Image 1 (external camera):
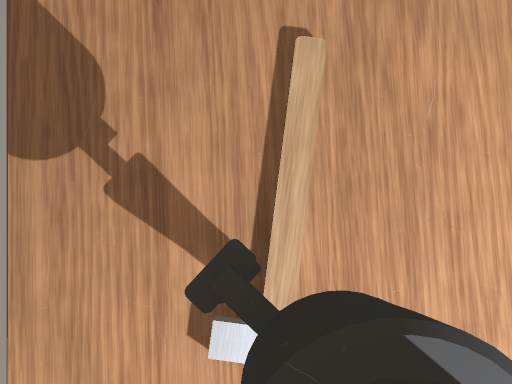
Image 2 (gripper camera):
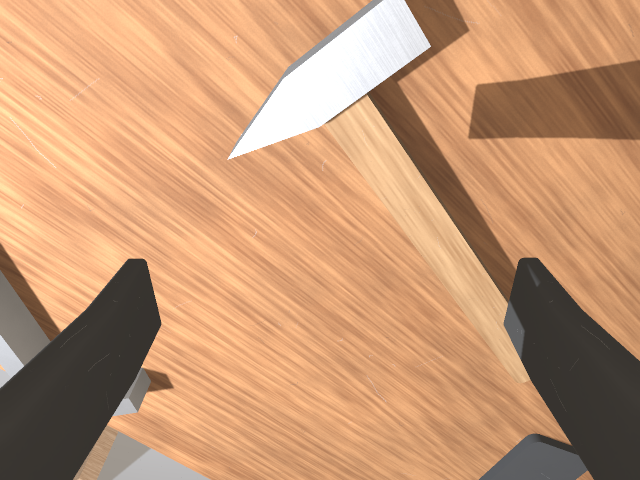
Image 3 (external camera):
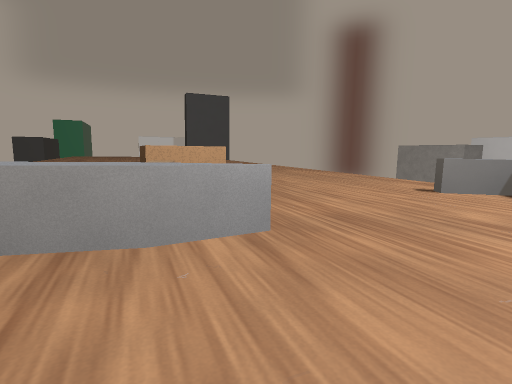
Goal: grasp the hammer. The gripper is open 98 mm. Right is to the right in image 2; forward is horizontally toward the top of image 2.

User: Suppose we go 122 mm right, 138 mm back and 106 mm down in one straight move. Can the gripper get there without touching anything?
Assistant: Yes
